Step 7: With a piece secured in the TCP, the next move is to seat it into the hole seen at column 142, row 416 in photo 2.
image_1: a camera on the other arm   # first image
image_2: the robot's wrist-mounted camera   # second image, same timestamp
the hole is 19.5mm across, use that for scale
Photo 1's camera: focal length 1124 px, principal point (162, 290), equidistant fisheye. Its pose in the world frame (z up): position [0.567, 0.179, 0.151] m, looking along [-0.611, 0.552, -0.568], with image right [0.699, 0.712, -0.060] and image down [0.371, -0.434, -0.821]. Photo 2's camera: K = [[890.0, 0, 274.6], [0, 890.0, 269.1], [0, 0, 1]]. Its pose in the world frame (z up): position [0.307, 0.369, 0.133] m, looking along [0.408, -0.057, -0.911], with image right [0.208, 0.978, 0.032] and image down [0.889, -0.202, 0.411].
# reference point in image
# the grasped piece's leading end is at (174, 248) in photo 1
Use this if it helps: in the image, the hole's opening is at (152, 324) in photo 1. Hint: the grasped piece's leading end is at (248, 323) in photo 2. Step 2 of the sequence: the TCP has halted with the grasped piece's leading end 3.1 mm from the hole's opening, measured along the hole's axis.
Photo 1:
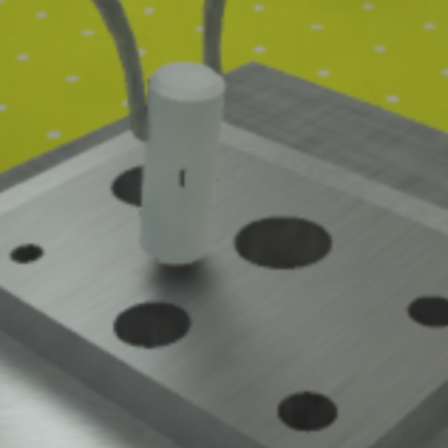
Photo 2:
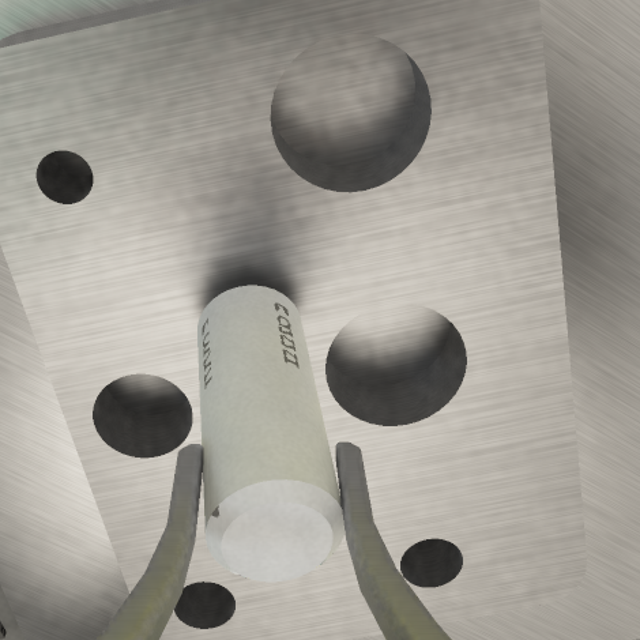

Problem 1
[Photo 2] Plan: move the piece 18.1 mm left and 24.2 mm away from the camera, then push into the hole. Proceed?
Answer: Not yet. Tilt the piece's rear end 5° left and 6° towards the camera, pivoting on its leading end. Then make that move, and slide it straight in.
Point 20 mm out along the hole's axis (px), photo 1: (146, 257)
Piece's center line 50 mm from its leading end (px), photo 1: (186, 83)
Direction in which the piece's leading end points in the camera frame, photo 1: [-0.05, 0.79, 0.61]
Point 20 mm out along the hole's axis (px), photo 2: (131, 481)
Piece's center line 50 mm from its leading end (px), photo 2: (275, 531)
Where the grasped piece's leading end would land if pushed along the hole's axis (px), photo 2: (248, 316)
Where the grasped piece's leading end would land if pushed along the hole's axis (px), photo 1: (174, 258)

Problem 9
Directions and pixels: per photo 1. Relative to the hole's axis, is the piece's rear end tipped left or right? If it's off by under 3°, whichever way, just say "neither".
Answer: Right
